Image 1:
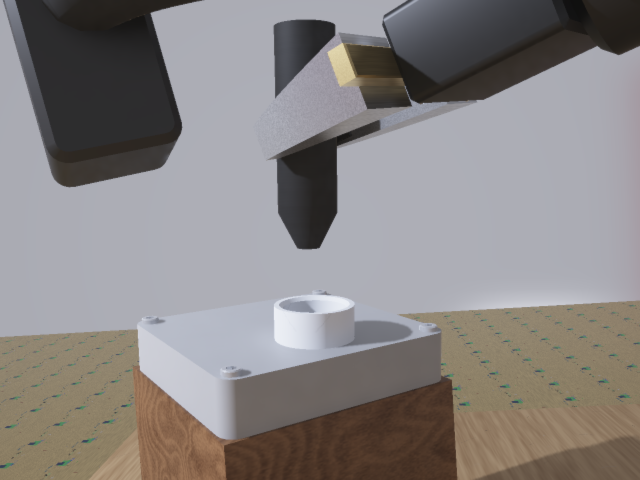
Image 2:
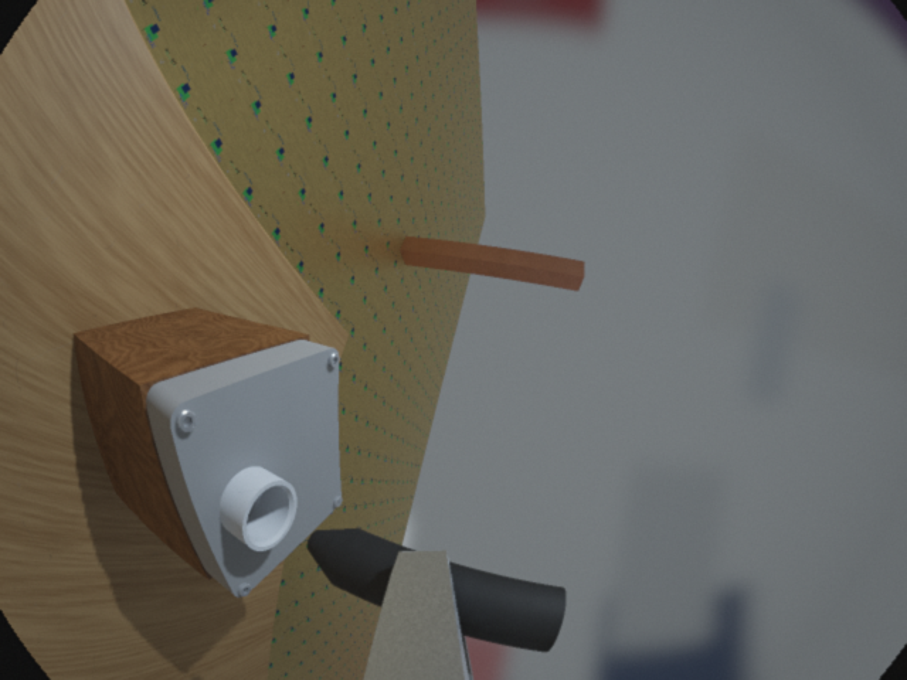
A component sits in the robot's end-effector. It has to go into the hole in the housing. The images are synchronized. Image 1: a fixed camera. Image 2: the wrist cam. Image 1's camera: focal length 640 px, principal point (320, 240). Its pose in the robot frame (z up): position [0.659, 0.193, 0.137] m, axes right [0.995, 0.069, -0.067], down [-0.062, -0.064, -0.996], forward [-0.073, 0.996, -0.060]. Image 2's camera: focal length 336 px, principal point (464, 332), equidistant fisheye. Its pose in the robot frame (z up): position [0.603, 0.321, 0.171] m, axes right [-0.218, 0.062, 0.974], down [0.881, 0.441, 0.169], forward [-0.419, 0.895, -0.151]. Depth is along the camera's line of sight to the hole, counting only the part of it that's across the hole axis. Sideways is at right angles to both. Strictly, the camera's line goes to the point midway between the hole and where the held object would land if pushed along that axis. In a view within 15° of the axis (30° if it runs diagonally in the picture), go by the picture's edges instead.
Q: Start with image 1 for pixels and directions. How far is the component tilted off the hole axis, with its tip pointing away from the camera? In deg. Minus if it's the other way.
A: -0.8
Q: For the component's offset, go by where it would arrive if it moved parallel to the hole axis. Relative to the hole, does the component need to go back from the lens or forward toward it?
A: Back from the lens, 3 mm.
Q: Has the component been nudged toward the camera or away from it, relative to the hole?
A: Toward it
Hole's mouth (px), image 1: (314, 303)
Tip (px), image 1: (308, 247)
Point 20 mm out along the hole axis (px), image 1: (313, 251)
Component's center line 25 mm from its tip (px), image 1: (307, 179)
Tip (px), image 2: (314, 540)
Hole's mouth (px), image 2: (271, 516)
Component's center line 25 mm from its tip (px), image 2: (380, 572)
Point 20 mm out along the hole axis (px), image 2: (313, 541)
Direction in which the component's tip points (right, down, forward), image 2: [-0.95, -0.19, 0.23]
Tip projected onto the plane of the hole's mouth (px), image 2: (267, 512)
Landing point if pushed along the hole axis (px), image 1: (309, 306)
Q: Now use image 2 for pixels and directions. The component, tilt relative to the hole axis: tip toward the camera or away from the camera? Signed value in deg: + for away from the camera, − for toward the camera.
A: -0.7
